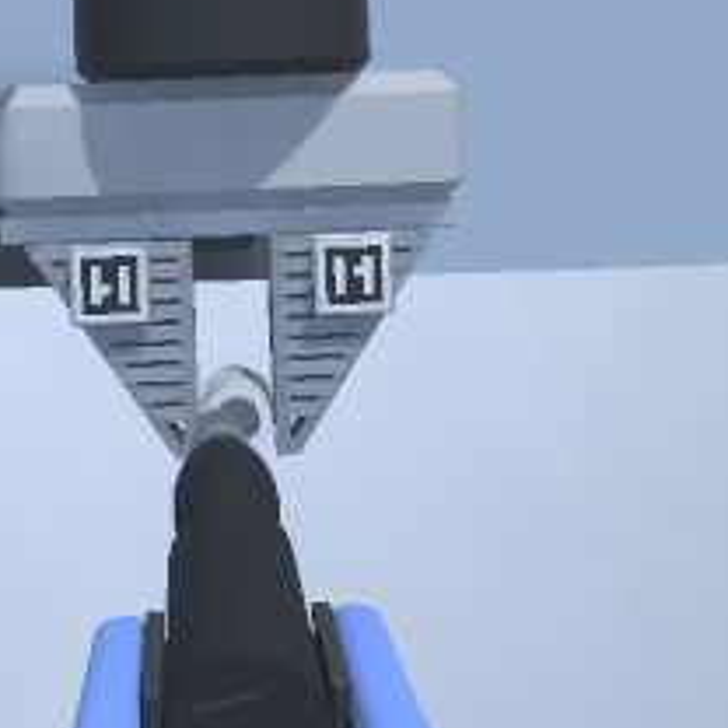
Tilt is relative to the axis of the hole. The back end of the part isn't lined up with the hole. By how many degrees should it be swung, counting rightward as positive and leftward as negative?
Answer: -2°

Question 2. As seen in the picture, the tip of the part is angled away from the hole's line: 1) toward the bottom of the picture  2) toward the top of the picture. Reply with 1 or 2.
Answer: 2

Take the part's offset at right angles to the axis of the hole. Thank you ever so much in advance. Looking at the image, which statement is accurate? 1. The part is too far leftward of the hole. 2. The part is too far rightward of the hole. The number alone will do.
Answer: 1

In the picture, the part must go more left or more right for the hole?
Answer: More right

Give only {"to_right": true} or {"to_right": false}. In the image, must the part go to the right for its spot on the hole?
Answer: {"to_right": true}
